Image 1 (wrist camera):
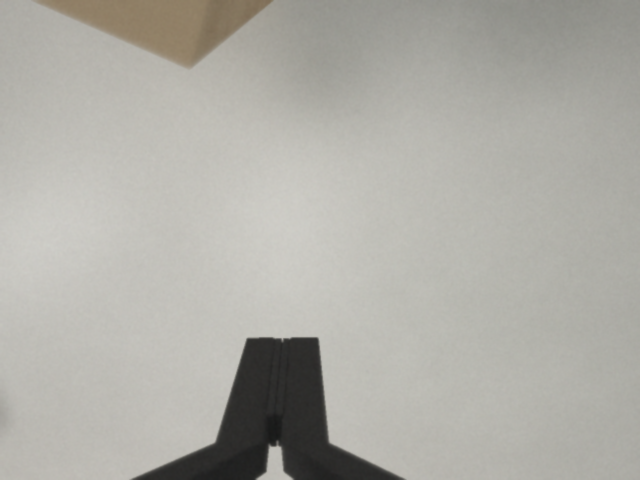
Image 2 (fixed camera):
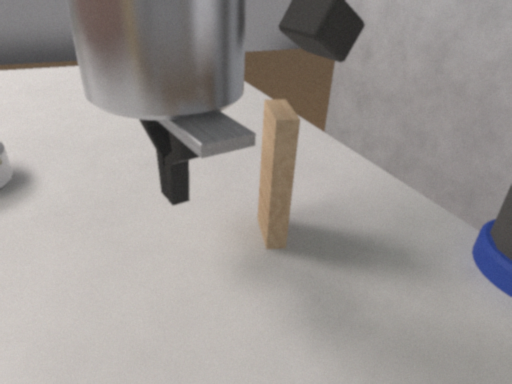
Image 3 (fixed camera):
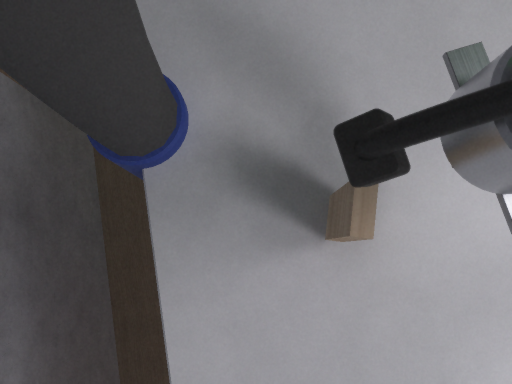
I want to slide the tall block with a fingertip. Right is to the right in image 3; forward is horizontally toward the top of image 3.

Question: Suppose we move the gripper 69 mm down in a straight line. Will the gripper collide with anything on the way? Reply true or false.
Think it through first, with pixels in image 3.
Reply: Path of the gripper's tip: (455, 155) to (419, 172)
Height above the table: 71 mm to 2 mm
After 40 mm, the body of the gripper hits the tall block at (354, 193).
Answer: true
